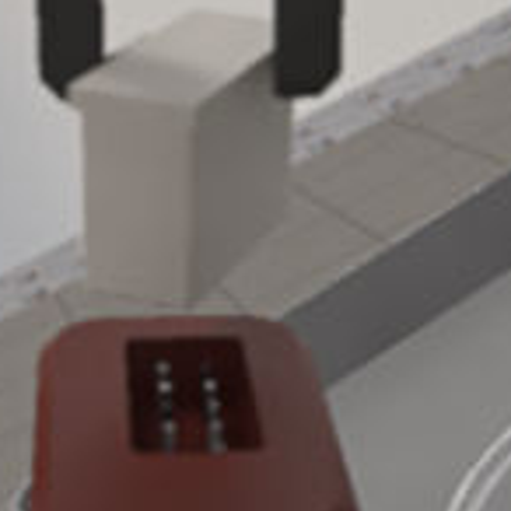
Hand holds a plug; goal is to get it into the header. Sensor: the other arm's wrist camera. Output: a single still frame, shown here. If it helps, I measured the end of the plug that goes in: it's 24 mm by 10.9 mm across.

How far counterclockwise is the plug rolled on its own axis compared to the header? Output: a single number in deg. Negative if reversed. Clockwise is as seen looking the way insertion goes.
-27
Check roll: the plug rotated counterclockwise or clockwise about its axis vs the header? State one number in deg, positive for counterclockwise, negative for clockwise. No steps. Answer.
-27
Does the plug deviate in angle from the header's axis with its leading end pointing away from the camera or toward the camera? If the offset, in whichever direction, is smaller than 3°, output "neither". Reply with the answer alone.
away
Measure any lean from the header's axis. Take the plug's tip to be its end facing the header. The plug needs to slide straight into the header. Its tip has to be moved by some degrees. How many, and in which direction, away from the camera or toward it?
4 degrees, toward the camera.
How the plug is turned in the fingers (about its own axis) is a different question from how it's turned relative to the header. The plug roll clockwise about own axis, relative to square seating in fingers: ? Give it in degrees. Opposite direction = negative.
+27
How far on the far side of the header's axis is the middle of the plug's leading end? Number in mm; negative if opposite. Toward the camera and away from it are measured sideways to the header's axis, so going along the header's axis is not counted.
+9.7
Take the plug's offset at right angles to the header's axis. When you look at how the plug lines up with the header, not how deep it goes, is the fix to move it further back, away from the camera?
No
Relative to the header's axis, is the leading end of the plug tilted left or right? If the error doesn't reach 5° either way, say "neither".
neither
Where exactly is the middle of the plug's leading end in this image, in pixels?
(190, 250)
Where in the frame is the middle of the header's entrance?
(190, 390)
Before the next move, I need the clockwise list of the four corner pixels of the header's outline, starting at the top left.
(123, 337), (241, 335), (267, 451), (130, 454)
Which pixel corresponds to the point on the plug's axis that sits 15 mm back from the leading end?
(193, 96)
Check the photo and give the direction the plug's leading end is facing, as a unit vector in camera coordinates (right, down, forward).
[-0.02, 0.88, 0.47]
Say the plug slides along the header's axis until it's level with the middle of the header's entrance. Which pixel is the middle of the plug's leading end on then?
(190, 347)
